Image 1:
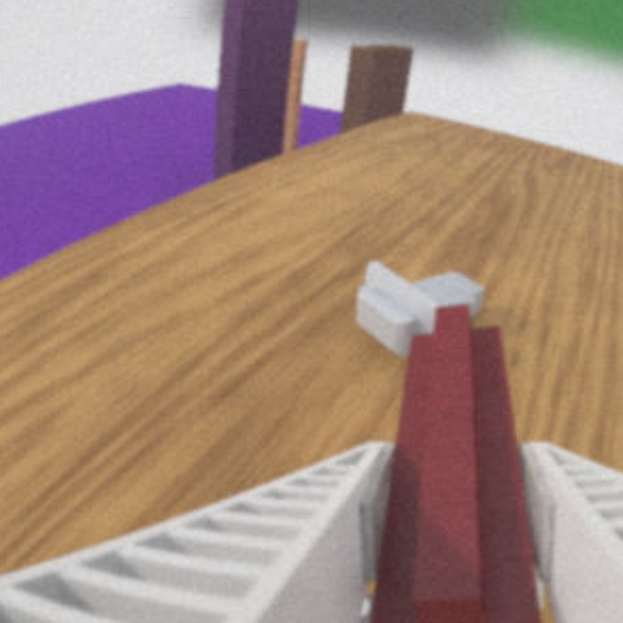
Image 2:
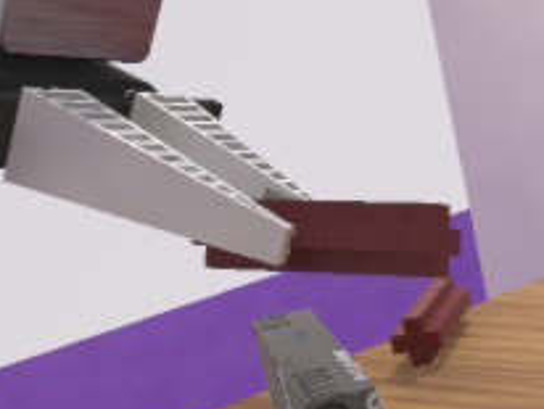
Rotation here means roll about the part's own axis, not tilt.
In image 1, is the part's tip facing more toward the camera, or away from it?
away
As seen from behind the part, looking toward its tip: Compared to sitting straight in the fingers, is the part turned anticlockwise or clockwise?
anticlockwise
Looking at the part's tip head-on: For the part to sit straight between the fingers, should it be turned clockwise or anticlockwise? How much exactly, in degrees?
anticlockwise, 7°
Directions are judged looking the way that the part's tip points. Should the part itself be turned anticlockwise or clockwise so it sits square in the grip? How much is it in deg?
clockwise, 7°
